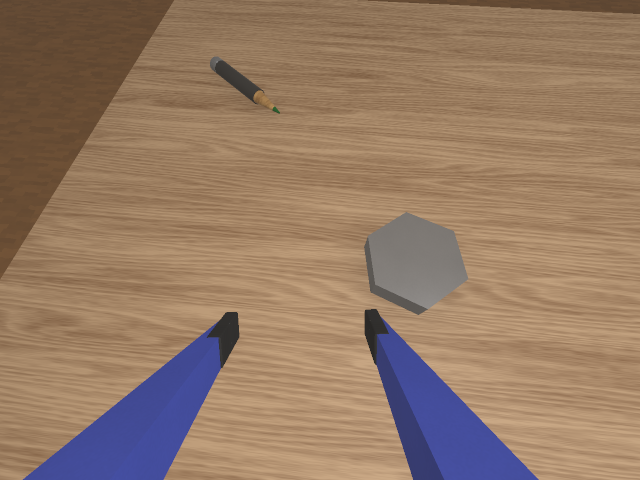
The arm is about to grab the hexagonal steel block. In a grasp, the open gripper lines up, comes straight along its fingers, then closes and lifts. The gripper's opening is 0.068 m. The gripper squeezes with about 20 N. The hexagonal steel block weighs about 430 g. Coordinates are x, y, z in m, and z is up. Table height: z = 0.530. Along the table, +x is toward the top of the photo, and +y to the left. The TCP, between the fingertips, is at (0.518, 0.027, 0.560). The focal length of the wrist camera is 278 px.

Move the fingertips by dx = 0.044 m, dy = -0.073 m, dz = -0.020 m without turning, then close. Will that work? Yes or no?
Yes
